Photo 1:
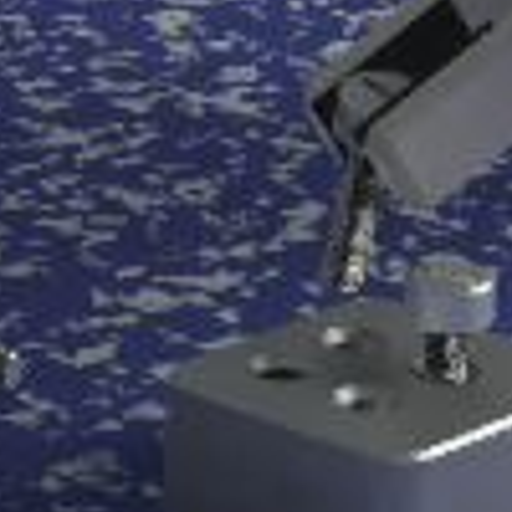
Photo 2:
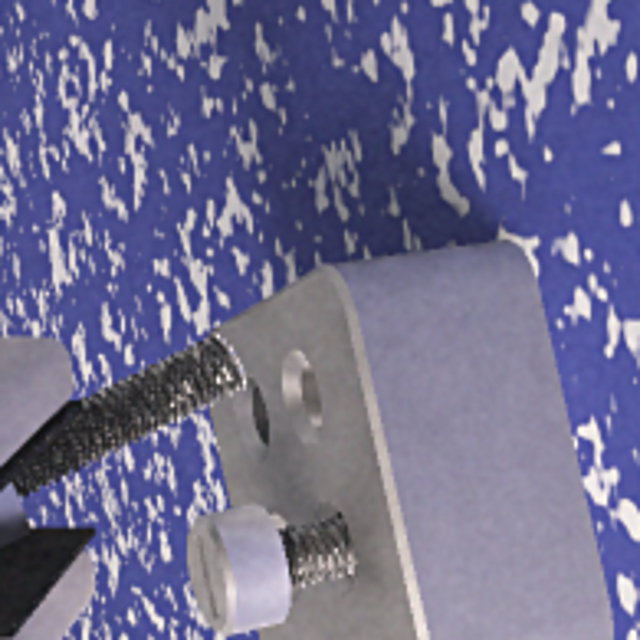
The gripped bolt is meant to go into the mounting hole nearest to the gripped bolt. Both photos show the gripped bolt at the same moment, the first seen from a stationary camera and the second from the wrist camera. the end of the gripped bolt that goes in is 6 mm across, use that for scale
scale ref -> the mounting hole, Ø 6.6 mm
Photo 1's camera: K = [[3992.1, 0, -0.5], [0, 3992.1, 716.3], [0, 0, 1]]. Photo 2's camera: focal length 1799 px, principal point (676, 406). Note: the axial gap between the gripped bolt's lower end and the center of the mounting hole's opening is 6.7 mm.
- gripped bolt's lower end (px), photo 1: (342, 278)
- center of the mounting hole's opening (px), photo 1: (357, 339)
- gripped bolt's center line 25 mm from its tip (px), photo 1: (379, 117)
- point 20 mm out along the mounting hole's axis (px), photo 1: (364, 192)
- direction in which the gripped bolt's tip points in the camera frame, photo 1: [-0.13, 0.74, 0.66]
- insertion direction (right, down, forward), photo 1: [-0.01, 0.90, 0.44]
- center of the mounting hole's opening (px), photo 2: (301, 397)
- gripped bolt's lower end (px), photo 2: (230, 360)
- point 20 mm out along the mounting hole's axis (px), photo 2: (93, 435)
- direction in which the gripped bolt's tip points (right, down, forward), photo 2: [0.78, -0.45, 0.44]
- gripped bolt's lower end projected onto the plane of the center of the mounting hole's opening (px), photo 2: (297, 349)
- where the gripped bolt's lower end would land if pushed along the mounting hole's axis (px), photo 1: (339, 327)
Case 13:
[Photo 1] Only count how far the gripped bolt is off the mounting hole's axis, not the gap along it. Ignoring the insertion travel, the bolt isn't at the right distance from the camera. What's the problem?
It's too far from the camera.
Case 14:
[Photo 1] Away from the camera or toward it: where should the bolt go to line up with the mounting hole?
Toward it
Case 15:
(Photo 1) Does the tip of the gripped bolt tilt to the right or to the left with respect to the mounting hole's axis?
left
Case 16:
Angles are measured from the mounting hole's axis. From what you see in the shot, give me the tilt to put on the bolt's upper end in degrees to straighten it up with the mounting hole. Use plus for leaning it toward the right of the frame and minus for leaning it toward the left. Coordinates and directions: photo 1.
-8.6°
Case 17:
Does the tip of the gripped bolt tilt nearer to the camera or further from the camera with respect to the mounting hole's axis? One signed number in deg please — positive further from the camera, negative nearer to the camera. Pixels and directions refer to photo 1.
+15.0
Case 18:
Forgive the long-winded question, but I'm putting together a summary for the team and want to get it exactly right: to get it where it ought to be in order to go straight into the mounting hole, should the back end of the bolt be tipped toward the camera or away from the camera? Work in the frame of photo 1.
Away
